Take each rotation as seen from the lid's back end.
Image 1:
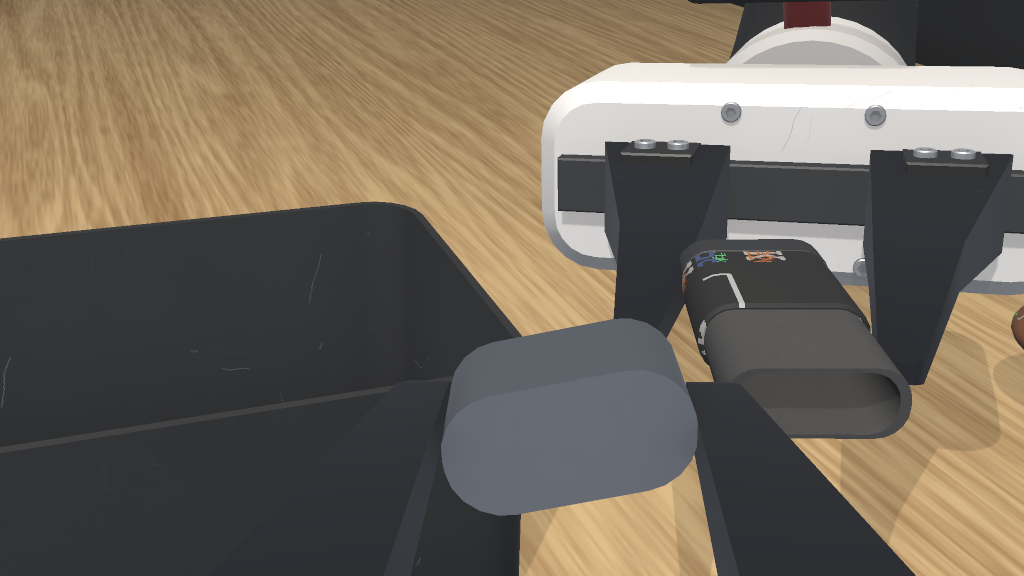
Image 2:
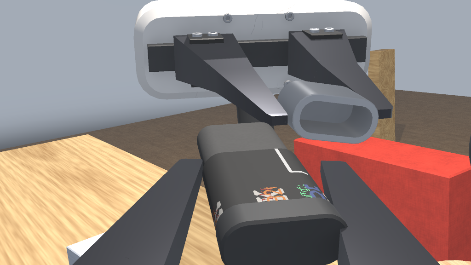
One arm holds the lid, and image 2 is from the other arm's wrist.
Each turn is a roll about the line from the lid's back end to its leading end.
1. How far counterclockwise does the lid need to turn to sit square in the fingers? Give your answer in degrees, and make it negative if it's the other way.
-11
